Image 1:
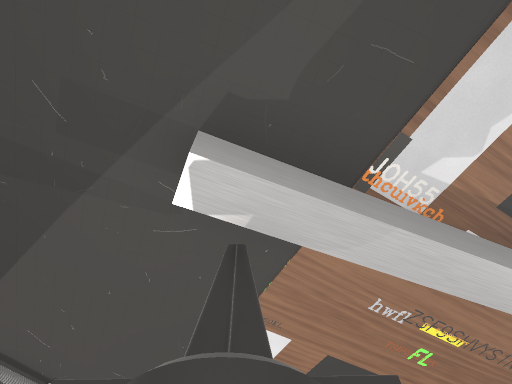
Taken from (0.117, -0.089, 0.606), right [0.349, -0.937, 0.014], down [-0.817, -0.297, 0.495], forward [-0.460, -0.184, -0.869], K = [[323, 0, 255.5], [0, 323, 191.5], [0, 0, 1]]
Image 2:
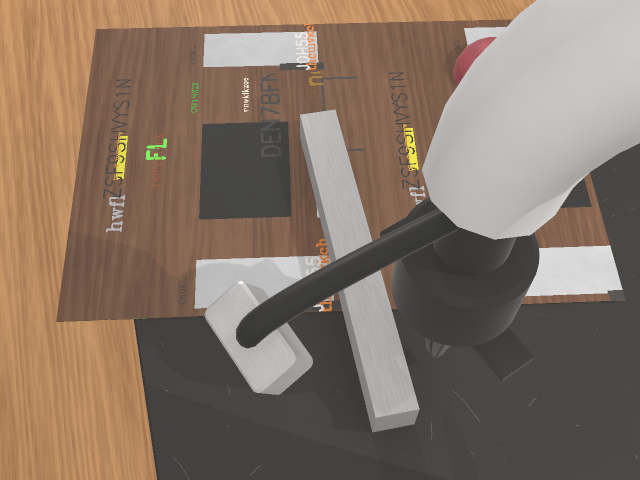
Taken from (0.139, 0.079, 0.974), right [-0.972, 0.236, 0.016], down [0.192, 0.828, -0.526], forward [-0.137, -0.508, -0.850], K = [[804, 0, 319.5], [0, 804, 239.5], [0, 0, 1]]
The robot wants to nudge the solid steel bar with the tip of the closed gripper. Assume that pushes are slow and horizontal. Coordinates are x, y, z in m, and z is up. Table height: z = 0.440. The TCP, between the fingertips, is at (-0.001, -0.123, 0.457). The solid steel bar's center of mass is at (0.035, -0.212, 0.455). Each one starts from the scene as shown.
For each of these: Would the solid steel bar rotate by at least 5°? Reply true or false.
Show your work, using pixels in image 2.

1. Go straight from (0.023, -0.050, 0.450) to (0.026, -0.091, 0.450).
Center of mass: (352, 256)
Path: (431, 462) to (409, 405)
The line of the push goes through the center of mass.
That leaves almost no lever to turn it.
Answer: false

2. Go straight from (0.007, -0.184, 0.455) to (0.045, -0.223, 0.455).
Center of mass: (352, 256)
Path: (398, 280) to (335, 246)
Looking along the push, its line passes 0.001 m right of the center of mass.
That leaves almost no lever to turn it.
Answer: false
